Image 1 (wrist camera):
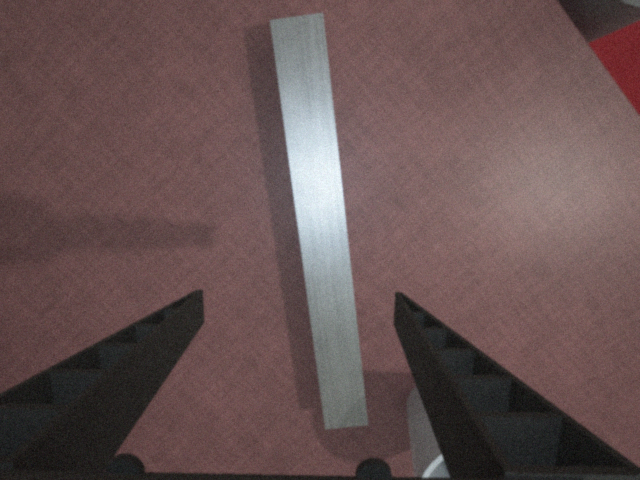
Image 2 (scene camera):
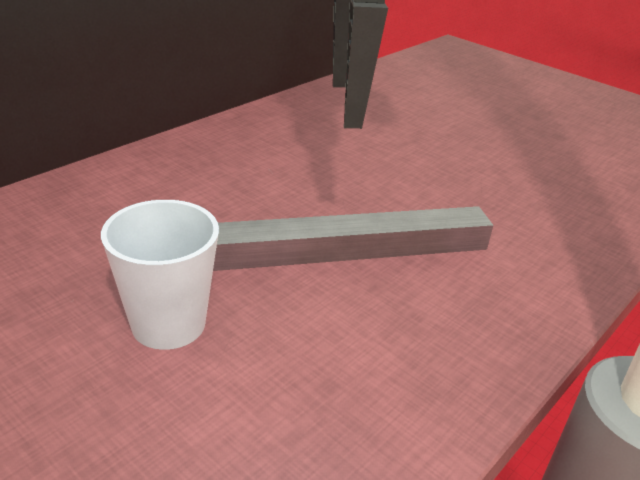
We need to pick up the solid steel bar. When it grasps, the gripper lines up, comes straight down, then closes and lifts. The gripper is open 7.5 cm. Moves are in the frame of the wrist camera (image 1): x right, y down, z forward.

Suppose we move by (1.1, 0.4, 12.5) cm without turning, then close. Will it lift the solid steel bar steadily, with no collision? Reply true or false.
false

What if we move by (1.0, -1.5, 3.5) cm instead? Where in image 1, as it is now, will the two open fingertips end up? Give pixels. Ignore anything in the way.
(245, 262) and (400, 263)

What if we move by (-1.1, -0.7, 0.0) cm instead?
(174, 289) and (365, 291)
